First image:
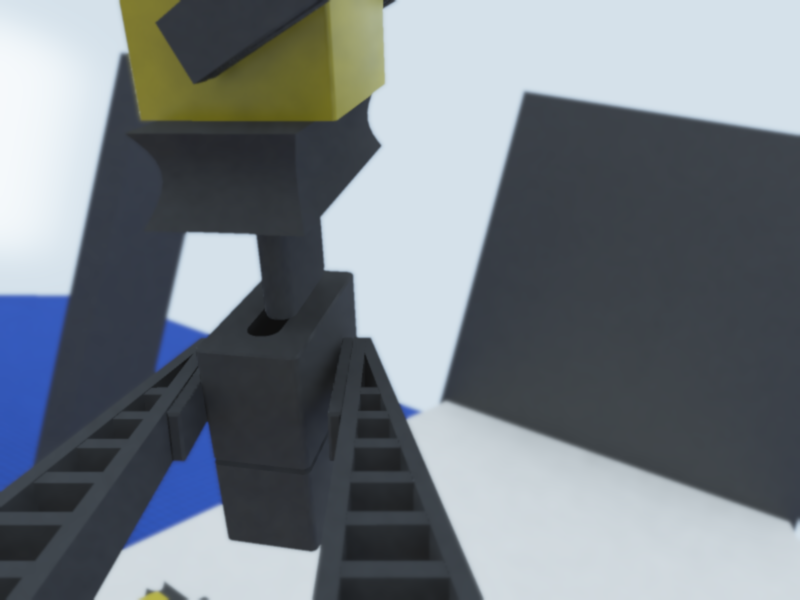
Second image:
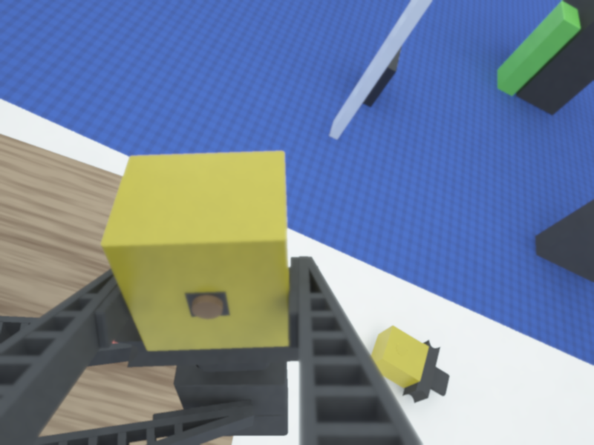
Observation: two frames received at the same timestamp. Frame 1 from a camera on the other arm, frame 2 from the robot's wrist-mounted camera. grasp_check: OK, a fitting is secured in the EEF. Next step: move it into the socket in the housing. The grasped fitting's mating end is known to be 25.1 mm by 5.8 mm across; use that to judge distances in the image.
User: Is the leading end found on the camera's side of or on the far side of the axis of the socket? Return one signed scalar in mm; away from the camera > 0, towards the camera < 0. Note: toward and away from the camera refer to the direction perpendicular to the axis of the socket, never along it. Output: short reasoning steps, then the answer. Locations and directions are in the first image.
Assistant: The first image: leading end at (297, 292), socket at (282, 305)
The second image: leading end at (234, 363), socket at (231, 360)
Let g be the gap along the axis, d the offset away from the first image's camera, and s the offset to the right in the first image
s ≈ 3.1 mm
In the first image it looks 2.3 mm out along the axis: 0.91 g + 0.42 d - 0.01 s = 2.3
In the second image it looks 0.9 mm across the axis (right is positive): 0.99 d + 0.12 s = 0.9
Solving: g = 2.3 mm, d = 0.5 mm
Answer: 0.5
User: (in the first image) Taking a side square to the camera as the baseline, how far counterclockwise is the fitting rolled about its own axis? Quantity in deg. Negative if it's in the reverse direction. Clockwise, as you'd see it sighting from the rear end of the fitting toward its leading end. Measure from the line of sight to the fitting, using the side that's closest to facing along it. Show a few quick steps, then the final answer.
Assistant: Across its leading end, its midline runs from (284, 291) to (311, 292)
Square to the camera, that would run from (283, 293) to (311, 290)
So it's rolled about 20° clockwise
Answer: -20
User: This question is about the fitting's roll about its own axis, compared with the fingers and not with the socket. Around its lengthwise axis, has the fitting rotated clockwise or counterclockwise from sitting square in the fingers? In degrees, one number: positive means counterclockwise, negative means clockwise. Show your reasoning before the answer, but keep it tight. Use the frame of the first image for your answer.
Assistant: Across its leading end, its midline runs from (284, 291) to (311, 292)
Square in the fingers, that would run from (284, 291) to (310, 293)
So it's rolled about 2° counterclockwise
Answer: 2
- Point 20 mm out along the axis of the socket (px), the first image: (272, 207)
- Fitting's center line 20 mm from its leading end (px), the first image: (287, 193)
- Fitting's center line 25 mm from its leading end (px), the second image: (226, 323)
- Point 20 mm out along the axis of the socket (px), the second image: (225, 329)
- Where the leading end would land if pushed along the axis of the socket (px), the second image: (235, 367)
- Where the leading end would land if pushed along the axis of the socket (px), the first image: (298, 303)
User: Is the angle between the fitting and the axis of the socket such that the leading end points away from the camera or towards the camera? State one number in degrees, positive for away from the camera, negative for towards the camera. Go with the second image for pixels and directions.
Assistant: 0
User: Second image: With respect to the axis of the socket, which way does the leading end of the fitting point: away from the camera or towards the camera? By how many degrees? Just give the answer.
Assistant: 0°
